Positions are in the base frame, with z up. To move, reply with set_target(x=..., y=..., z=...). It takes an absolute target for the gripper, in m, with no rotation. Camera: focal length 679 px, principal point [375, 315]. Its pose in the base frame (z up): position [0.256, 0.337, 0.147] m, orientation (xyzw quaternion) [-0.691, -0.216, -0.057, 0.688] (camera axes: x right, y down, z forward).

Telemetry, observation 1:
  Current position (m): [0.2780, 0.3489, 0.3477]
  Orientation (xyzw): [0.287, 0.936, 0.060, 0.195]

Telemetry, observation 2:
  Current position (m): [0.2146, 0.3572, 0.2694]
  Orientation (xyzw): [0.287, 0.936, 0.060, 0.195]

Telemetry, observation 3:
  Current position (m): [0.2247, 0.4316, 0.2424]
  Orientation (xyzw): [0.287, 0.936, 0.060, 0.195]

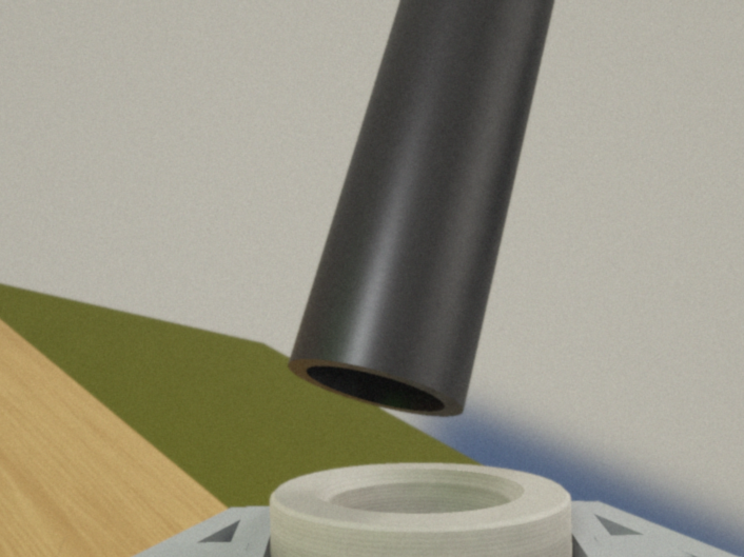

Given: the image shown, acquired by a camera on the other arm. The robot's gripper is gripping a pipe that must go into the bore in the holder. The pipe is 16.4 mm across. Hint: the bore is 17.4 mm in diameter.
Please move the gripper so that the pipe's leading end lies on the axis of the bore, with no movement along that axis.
set_target(x=0.2275, y=0.4362, z=0.2436)
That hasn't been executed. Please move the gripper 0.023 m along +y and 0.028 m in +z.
set_target(x=0.2247, y=0.4546, z=0.2704)
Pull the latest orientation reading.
[0.287, 0.936, 0.060, 0.195]
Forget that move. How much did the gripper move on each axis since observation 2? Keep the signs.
[0.0101, 0.0744, -0.0270]
